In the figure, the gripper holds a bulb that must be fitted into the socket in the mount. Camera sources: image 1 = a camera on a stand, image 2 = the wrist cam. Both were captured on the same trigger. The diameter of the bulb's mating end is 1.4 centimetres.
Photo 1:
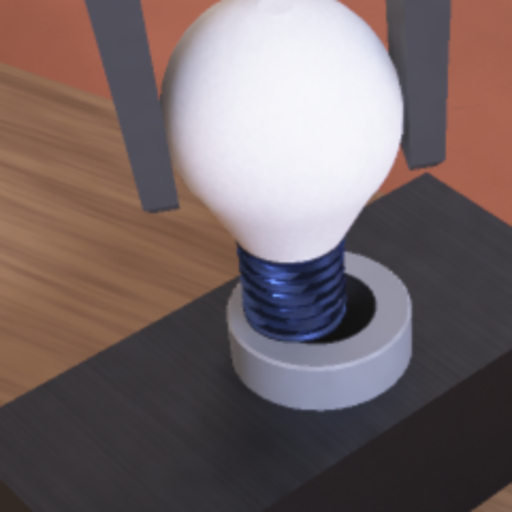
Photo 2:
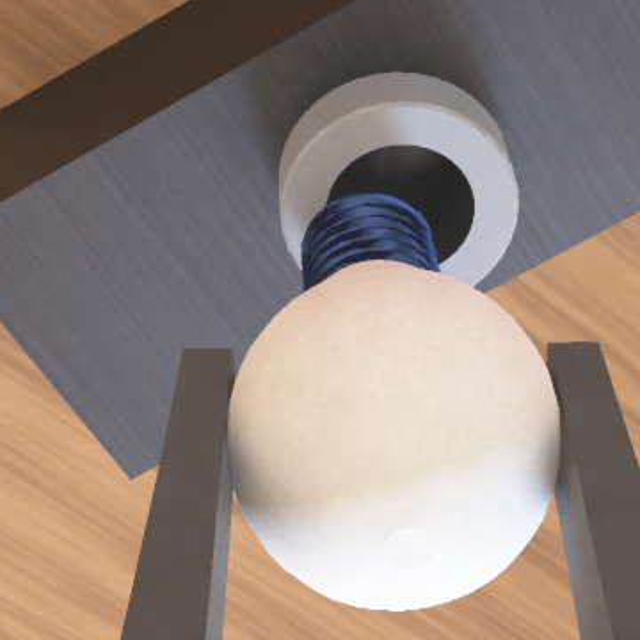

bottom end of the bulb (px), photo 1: (295, 310)
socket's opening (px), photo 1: (319, 306)
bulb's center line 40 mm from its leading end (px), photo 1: (278, 45)
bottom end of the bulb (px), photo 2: (366, 246)
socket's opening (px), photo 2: (400, 211)
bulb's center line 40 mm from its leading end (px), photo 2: (403, 504)
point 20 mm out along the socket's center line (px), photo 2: (418, 317)
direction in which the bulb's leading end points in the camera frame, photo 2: [-0.07, -0.42, 0.91]
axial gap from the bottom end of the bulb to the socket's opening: 2.2 mm
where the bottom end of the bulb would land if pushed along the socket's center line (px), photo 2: (365, 236)
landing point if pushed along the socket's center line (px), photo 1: (296, 323)
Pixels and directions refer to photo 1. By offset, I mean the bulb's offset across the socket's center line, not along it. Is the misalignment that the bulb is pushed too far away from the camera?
No
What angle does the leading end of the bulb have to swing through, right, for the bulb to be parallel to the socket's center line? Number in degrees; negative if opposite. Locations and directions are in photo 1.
0.6
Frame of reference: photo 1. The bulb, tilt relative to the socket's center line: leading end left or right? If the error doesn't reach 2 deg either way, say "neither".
neither
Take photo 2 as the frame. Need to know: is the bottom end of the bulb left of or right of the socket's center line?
left
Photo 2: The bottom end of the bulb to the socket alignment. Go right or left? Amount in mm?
right, 4.0 mm
